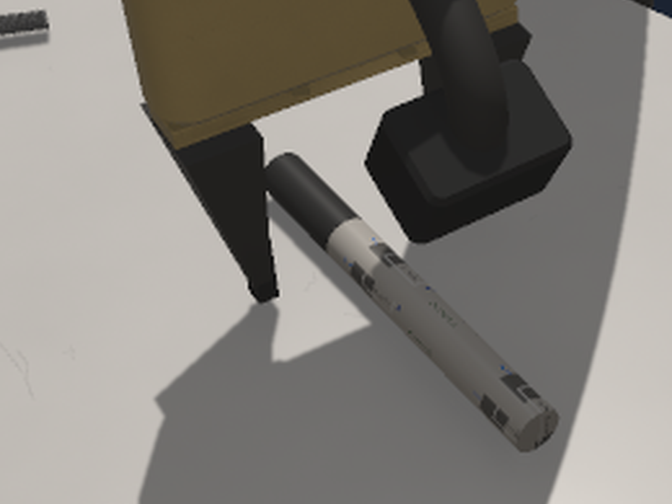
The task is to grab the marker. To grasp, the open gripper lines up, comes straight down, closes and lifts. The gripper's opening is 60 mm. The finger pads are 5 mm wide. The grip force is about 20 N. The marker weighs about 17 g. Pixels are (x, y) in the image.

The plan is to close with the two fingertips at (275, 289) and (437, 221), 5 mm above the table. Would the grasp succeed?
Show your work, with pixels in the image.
Way in: clear.
The fingers overlap it by 12 mm from their tips.
Width at the pads: 16 mm
Once gripped, the pads press on it about 5° from head-on.
Weight: about 17 g
Center of mass: (399, 292), 25 mm horizontally from the middle of where it's gripped
The pads can hold that.
Answer: Yes
